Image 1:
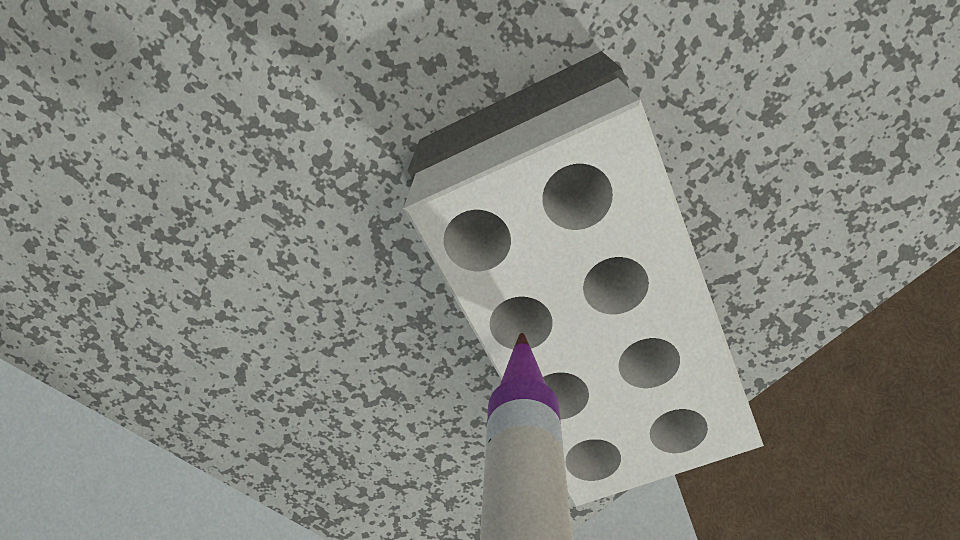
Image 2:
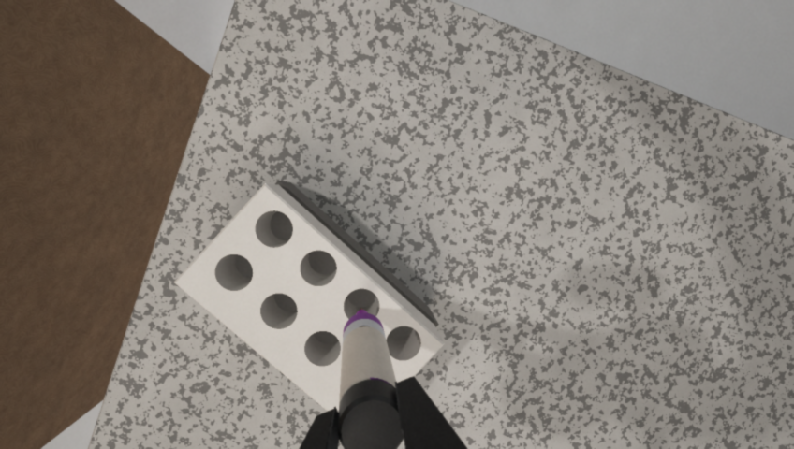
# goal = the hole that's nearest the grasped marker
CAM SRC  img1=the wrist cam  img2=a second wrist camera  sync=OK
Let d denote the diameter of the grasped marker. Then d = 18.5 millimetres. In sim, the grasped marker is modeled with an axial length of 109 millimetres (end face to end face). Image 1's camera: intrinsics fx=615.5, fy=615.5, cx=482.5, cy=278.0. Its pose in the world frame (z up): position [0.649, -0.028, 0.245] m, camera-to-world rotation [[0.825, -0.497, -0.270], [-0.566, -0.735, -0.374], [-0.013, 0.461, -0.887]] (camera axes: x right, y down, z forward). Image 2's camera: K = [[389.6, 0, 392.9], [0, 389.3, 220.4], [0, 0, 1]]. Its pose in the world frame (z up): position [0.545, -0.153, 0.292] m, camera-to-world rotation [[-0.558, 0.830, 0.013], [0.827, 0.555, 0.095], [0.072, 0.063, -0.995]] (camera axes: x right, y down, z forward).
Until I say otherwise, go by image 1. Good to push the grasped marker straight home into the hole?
Yes. It's lined up and straight, so push it straight in.

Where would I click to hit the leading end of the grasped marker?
(521, 335)

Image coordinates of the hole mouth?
(521, 324)

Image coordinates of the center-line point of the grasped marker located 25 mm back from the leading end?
(522, 383)

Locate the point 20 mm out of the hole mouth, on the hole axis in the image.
(523, 360)

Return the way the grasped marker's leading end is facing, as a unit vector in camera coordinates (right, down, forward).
[0.05, -0.44, 0.89]

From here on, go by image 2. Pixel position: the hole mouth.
(361, 306)

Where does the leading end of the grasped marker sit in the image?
(361, 309)

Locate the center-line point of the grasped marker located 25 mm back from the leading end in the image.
(362, 324)

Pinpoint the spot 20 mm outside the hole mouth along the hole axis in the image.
(361, 317)

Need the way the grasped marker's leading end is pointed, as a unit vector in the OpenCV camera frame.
[-0.11, -0.07, 0.99]

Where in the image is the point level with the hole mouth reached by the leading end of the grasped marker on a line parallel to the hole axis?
(361, 306)

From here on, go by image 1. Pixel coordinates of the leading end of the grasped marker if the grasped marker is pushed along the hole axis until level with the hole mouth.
(521, 324)
